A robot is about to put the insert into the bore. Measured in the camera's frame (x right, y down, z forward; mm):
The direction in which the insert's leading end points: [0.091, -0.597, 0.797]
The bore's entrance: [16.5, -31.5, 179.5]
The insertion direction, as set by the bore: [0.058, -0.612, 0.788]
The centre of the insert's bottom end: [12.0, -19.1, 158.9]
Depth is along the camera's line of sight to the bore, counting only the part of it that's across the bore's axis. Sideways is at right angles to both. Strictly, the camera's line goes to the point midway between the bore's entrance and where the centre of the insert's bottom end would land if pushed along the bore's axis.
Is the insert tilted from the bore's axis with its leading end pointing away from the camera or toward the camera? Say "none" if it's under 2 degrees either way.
none
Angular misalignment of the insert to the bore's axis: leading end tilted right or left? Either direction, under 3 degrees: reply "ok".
ok
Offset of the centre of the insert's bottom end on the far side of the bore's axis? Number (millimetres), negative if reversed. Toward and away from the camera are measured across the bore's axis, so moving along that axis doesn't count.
-3.0
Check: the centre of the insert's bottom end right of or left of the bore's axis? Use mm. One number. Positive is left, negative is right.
2.9
